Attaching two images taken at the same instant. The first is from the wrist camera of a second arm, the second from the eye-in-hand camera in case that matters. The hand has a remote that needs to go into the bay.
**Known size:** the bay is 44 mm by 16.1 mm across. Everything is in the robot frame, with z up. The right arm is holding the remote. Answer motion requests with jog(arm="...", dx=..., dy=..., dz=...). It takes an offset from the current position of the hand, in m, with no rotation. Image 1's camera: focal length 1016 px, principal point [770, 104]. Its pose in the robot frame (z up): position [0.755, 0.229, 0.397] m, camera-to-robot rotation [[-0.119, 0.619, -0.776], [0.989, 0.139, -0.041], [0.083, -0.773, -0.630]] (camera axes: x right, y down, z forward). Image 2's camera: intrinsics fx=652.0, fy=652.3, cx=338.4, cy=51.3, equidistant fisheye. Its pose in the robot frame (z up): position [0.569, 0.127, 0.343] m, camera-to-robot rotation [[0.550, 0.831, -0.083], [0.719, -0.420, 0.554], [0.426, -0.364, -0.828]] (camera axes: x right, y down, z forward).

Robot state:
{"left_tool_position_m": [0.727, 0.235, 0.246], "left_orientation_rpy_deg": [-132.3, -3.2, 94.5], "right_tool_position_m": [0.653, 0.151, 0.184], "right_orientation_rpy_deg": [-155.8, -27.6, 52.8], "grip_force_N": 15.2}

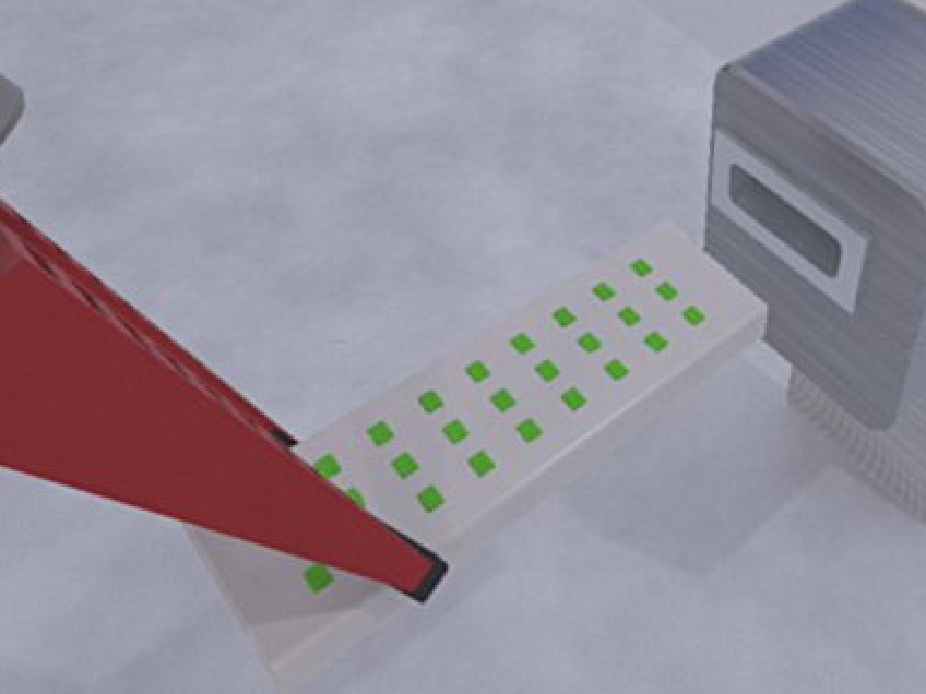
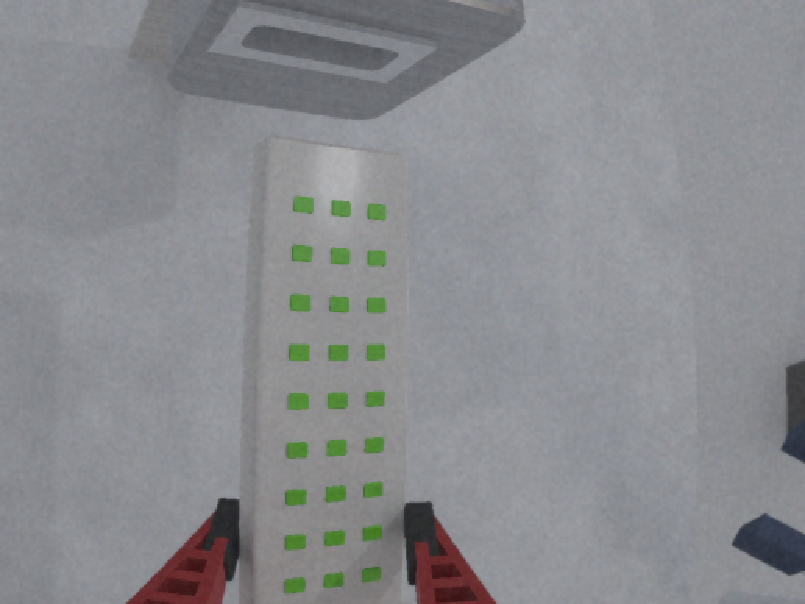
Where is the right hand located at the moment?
[0.653, 0.151, 0.184]
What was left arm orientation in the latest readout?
[-132.3, -3.2, 94.5]
